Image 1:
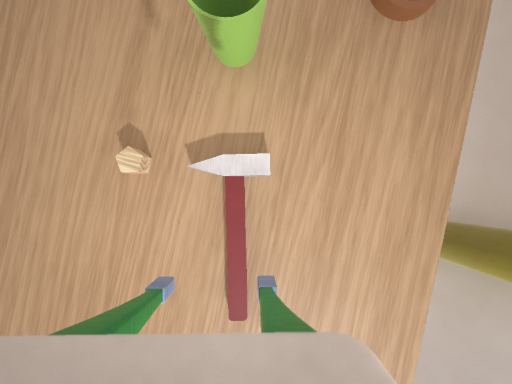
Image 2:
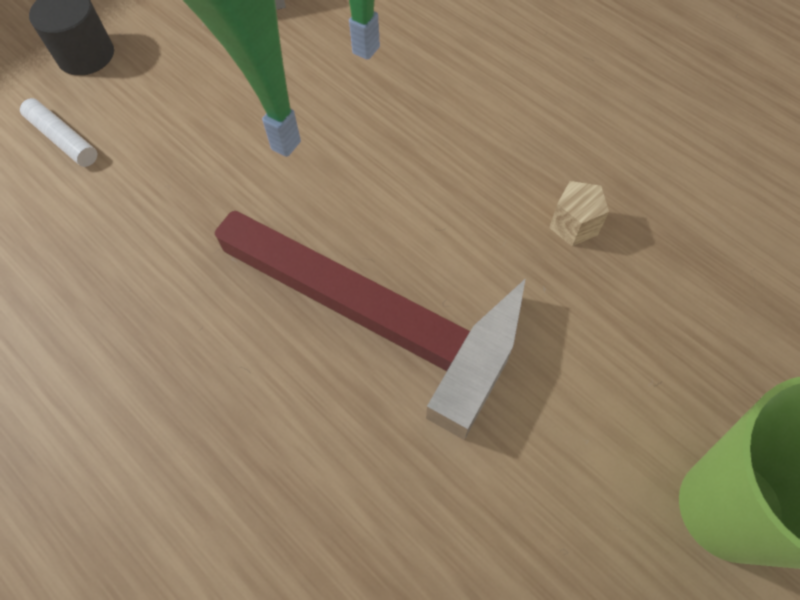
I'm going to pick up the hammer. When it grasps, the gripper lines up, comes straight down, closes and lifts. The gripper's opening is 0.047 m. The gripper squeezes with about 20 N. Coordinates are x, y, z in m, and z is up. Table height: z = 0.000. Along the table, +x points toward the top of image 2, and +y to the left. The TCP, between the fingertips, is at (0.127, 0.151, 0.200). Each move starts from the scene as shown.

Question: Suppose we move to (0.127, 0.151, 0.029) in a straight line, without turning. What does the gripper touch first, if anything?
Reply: Nothing

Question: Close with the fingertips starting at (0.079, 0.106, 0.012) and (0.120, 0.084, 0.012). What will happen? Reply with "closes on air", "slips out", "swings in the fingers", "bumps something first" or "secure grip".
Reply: secure grip

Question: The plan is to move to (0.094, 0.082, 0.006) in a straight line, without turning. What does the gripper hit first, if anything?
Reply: The hammer
